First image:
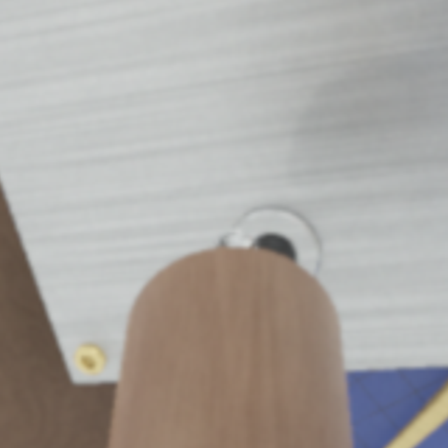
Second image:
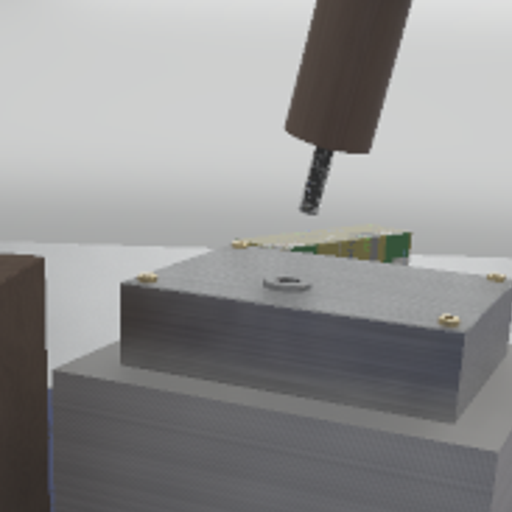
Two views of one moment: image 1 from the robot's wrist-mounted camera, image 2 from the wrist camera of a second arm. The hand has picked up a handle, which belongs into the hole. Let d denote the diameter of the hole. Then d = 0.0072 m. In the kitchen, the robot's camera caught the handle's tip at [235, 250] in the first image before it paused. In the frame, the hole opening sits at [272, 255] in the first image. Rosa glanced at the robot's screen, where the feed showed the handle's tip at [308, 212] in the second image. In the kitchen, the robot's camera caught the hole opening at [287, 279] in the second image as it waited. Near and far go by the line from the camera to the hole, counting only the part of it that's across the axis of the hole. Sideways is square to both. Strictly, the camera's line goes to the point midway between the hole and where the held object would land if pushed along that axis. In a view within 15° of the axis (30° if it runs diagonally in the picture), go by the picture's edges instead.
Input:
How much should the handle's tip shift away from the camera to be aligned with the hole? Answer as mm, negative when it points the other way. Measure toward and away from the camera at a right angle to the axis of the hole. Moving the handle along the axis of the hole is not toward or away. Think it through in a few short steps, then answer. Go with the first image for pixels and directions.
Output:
The first image: tip at [235, 250], hole at [272, 255]
The second image: tip at [308, 212], hole at [287, 279]
Let g be the gap along the axis, d the offset away from the first image's camera, and s the offset to the right in the first image
s ≈ -5.0 mm
In the first image it looks 1.4 mm out along the axis: 0.51 g + 0.86 d + 0.03 s = 1.4
In the second image it looks 19.6 mm out along the axis: 0.98 g - 0.12 d - 0.17 s = 19.6
Solving: g = 18.0 mm, d = -8.9 mm
So: 8.9

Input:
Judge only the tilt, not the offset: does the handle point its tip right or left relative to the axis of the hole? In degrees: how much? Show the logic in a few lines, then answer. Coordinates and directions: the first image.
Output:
Tip at [235, 250]
30 mm back along its center line: [232, 387]
If it were straight, that would be at [168, 380]
The difference has a component of 60.9 px right
At about 9.14 px/mm, that's 60.9 / 9.14 = 6.7 mm
Its tail end leans asin(6.7 / 30) = 13° that way, so its tip points left
So: left, 13°
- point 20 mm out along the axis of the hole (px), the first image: [240, 327]
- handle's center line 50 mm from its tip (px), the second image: [355, 32]
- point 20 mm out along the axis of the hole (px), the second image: [292, 208]
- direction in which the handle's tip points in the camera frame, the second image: [-0.23, 0.86, 0.46]
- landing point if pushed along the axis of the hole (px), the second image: [304, 274]
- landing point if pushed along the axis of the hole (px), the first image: [266, 189]
